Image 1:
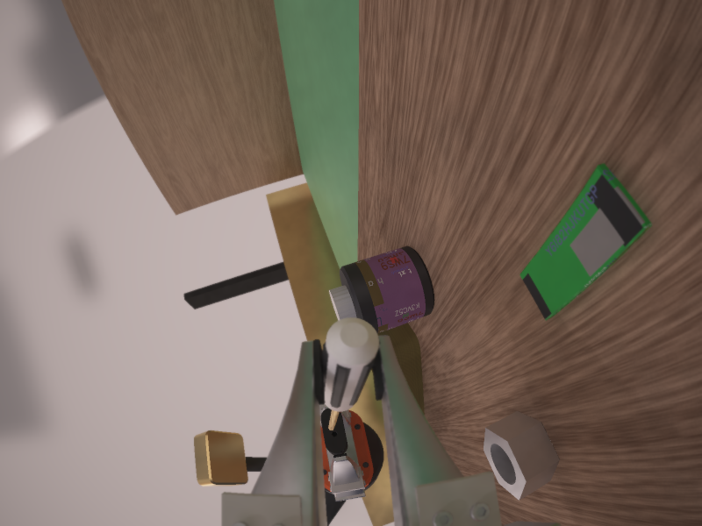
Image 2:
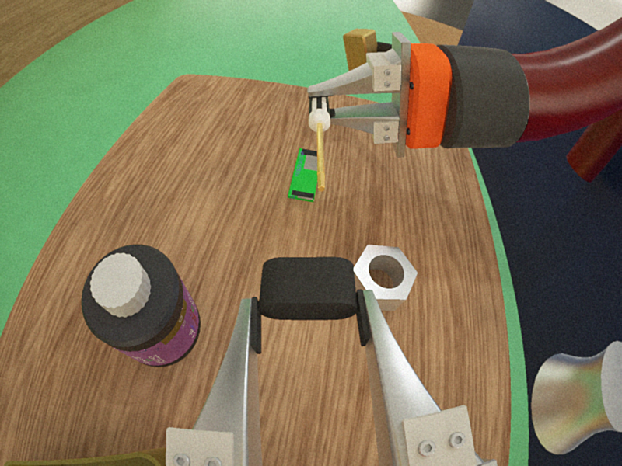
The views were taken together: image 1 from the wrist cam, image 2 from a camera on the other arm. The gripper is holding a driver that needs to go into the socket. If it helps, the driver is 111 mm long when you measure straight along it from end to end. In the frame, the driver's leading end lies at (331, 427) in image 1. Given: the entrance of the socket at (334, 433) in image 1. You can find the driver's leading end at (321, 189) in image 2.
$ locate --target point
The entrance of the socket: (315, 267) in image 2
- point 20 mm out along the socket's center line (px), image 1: (332, 428)
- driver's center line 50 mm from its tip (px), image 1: (337, 404)
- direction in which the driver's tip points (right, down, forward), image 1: [-0.10, 0.62, 0.78]
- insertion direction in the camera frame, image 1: [0.01, 0.60, 0.80]
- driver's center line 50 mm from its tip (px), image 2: (319, 133)
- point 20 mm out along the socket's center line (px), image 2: (315, 221)
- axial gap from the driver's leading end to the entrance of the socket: 37 mm
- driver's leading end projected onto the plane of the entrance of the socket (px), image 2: (323, 267)
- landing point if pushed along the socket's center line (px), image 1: (335, 437)
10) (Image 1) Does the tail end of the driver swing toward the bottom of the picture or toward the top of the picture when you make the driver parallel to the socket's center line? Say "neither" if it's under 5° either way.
neither
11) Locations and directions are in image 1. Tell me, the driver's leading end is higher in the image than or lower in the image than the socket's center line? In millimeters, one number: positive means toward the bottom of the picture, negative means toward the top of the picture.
+2
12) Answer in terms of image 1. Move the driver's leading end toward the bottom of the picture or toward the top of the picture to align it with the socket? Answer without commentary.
up
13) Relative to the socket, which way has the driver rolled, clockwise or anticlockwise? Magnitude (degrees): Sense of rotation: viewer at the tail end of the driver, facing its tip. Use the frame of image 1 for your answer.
Hard to tell from this view: somewhere between 21° clockwise and 24° anticlockwise. I'd look again from closer, or from another side.
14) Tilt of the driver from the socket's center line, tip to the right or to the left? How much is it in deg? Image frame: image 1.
left, 6°
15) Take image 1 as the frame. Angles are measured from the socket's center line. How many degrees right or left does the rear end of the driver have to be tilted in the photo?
6° left.
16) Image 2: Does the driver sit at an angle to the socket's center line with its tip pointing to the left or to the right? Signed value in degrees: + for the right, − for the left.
0
